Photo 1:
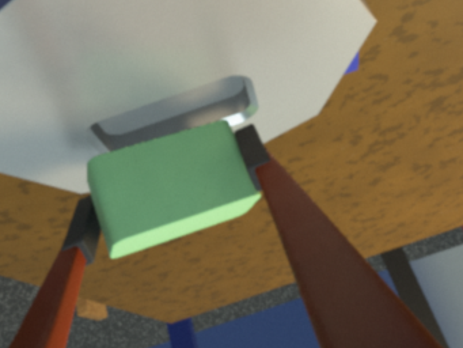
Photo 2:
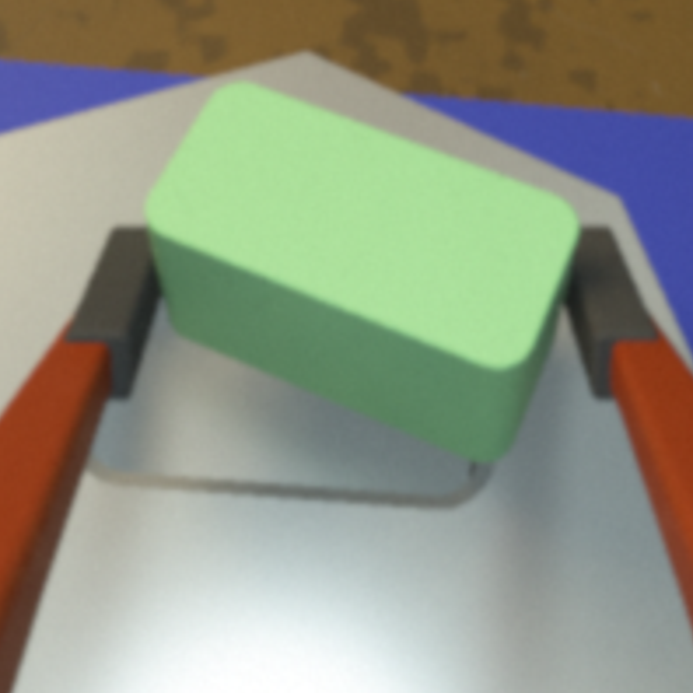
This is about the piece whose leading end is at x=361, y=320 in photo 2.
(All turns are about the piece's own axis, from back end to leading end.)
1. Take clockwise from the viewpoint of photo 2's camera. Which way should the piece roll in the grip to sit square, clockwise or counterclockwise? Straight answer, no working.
counterclockwise
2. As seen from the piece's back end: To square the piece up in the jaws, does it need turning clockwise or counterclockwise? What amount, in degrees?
counterclockwise, 24°
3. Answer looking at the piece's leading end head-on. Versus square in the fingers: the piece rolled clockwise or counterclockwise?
counterclockwise
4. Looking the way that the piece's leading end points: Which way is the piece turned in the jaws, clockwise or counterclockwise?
clockwise
